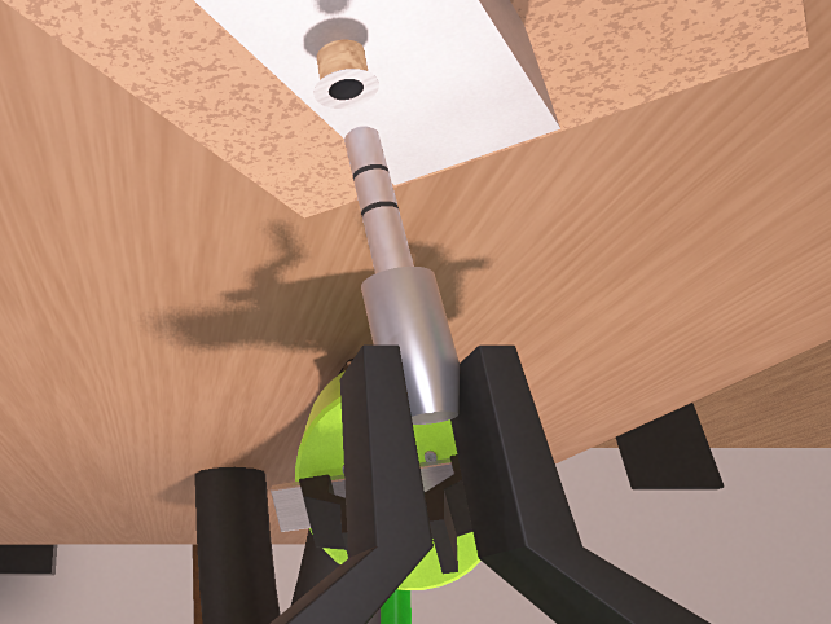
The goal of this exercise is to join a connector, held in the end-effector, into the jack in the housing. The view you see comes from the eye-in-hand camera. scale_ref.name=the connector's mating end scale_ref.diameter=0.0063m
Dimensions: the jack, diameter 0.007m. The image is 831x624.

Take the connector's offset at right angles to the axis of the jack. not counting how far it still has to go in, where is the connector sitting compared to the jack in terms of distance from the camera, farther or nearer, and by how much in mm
nearer, 2 mm

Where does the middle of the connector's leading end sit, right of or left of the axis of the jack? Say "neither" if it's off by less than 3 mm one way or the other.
neither

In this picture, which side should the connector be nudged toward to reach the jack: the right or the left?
It should be nudged toward the left.

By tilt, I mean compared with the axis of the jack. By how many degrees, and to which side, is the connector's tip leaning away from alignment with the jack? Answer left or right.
4 degrees, left

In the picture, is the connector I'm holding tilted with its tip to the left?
Yes
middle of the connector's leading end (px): (360, 132)
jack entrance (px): (346, 89)
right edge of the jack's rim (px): (363, 86)
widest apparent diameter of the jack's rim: 36 px
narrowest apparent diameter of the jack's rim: 21 px
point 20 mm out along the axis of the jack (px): (360, 175)
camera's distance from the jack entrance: 15.3 cm
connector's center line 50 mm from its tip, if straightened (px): (406, 406)
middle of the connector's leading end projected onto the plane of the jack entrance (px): (351, 81)
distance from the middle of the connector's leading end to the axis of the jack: 3 mm
